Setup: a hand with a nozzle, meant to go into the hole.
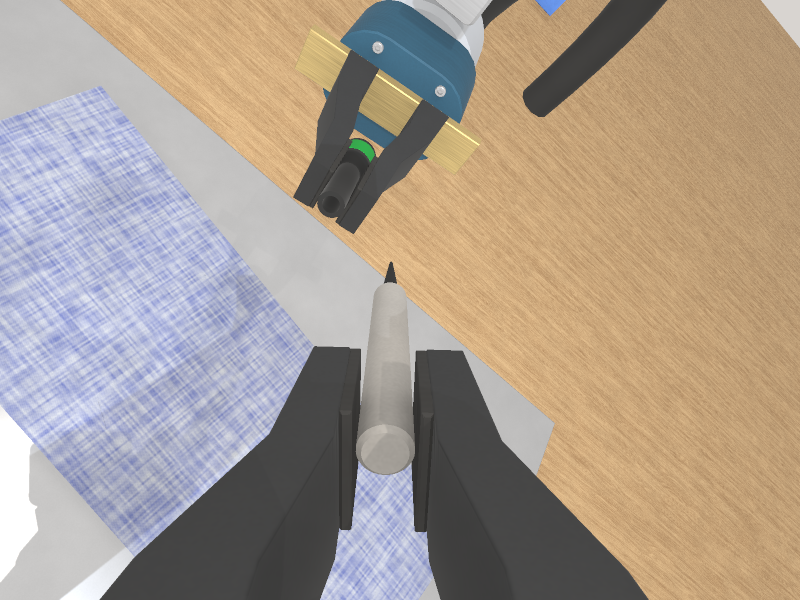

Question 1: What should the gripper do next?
Swing the nozzle's rear end 10.2° farther from the camera, pivoting on its tip. Move the nozzle 28 mm left and 13 mm closer to the camera. Then guide it straight in.
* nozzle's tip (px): (391, 263)
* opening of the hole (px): (331, 204)
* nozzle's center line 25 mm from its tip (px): (390, 283)
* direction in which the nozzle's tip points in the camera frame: [0.00, -0.33, 0.94]
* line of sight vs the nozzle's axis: 15.9°
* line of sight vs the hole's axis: 22.0°
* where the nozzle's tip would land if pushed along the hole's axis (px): (391, 261)
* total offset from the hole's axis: 31 mm
